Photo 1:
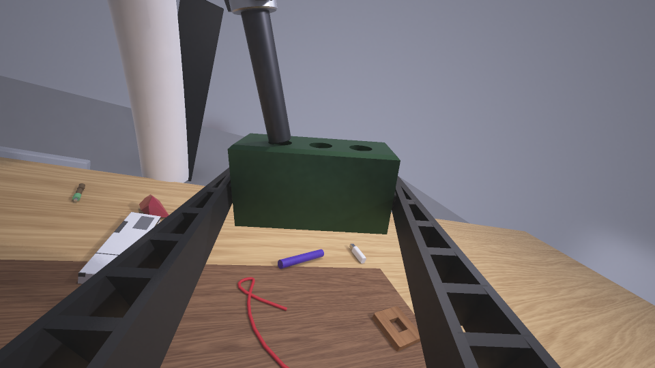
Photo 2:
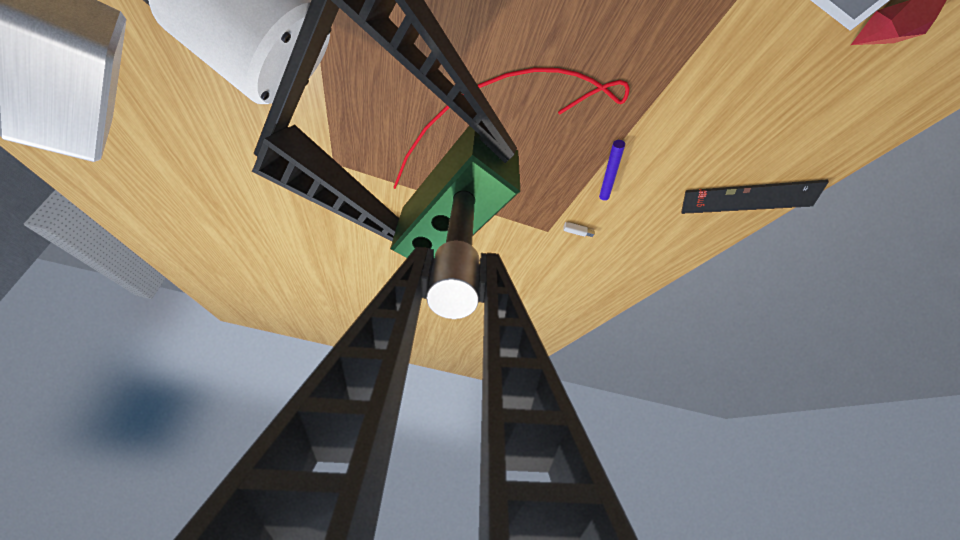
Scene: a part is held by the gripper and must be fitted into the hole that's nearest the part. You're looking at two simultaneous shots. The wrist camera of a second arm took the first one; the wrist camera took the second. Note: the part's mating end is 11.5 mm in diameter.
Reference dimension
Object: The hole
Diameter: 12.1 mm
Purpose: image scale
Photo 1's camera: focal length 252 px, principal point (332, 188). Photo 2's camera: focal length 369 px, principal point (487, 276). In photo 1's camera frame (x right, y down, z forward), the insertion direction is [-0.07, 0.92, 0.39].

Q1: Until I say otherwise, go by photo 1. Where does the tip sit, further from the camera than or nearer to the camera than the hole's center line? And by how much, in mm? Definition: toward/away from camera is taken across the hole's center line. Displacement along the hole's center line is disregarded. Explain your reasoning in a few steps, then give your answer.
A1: Photo 1: tip at (280, 140), hole at (280, 142)
Photo 2: tip at (464, 201), hole at (464, 200)
Let g be the gap along the axis, d the offset away from photo 1's camera, and s the offset to the right in photo 1
s ≈ 0.0 mm
In photo 1 it looks 1.0 mm out along the axis: 0.97 g + 0.23 d = 1.0
In photo 2 it looks 0.0 mm across the axis (right is positive): 0.94 d - 0.35 s = 0.0
Solving: g = 1.0 mm, d = 0.0 mm
Final answer: 0.0 mm

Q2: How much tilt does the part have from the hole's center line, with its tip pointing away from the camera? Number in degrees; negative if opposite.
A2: +4

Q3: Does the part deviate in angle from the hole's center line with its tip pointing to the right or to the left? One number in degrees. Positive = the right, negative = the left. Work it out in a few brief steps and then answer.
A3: Tip at (280, 140)
50 mm back along its center line: (257, 25)
If it were straight, that would be at (278, 26)
The difference has a component of 21.2 px to the left
At about 2.43 px/mm, that's 21.2 / 2.43 = 8.7 mm
Its back end leans asin(8.7 / 50) = 10° that way, so its tip points to the right
Final answer: +10

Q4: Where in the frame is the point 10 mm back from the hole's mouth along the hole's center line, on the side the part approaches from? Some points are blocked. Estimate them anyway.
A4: (280, 122)

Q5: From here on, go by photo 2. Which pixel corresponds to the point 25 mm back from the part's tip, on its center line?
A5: (461, 224)

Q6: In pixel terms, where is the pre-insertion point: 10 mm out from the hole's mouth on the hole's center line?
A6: (462, 211)

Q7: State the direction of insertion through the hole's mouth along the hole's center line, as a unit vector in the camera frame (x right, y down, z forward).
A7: [0.03, -0.73, 0.68]

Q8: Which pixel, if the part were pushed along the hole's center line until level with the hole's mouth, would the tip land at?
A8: (464, 199)

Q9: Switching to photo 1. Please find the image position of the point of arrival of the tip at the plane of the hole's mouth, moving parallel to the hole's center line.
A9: (280, 142)
